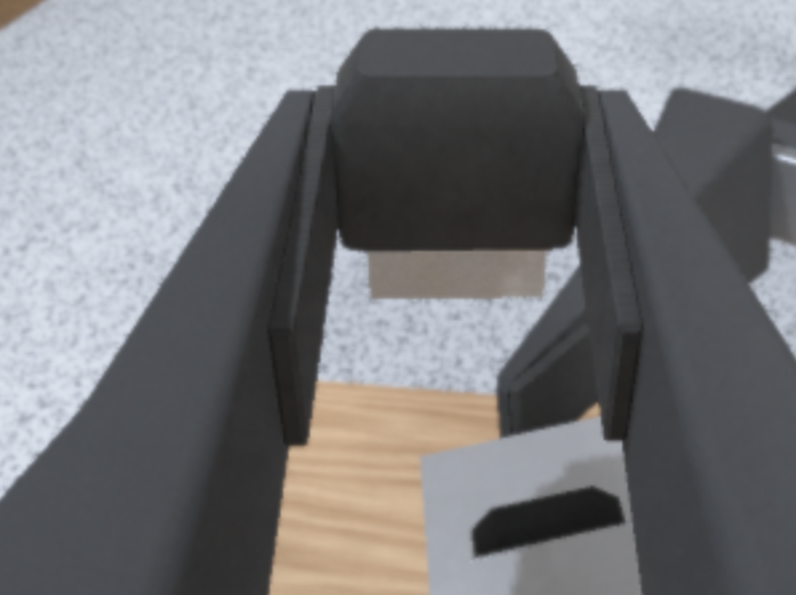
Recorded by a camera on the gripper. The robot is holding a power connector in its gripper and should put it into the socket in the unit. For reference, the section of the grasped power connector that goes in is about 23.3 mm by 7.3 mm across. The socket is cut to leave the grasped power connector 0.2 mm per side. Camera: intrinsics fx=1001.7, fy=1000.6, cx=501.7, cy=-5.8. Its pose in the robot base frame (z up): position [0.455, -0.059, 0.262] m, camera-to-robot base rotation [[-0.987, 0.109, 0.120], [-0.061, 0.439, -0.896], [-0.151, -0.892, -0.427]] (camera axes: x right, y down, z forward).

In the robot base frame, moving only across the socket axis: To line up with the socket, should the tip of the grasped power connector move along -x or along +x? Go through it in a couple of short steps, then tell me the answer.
Move right ≈ 5.5 mm, along [-0.97, -0.22, 0.00]
Move farther from the camera ≈ -3.3 mm, along [0.22, -0.97, 0.00]
x: 5.5 × -0.97 + -3.3 × 0.22 = -6.1 mm
Answer: -x
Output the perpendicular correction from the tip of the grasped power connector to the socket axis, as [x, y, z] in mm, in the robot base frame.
[-6.1, 2.0, 0.0]
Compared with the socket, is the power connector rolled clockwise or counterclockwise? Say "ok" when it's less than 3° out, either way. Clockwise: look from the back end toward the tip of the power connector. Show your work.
Across its tip, its midline runs from (372, 279) to (541, 278)
Matched to the socket, that would run from (371, 286) to (540, 271)
So it's rolled about 6° clockwise
Answer: Clockwise
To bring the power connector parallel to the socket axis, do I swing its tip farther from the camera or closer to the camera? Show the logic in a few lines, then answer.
If it were straight, the power connector would be seen about 50° from end-on
It's seen about 42° from end-on
Its back end leans 50 - 42 = 8° closer to the camera, so its tip points farther from the camera
Answer: Closer
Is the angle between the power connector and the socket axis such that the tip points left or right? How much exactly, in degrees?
Left, 9°
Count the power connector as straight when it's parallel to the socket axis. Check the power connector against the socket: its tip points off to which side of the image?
Left
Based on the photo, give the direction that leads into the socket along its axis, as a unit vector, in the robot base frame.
[0.00, 0.00, -1.00]
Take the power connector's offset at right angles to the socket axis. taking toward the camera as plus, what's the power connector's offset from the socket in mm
-3.3 mm
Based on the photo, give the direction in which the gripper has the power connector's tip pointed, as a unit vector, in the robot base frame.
[0.18, -0.10, -0.98]
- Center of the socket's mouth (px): (546, 518)
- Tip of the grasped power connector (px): (457, 279)
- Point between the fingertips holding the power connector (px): (457, 137)
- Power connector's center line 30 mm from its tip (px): (457, 106)
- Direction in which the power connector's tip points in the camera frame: [-0.03, 0.85, 0.52]
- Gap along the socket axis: 47.1 mm
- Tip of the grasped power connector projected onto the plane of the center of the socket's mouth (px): (508, 509)
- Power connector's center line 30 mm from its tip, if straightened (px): (416, 93)
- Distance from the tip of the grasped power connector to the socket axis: 6.4 mm
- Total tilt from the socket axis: 12°
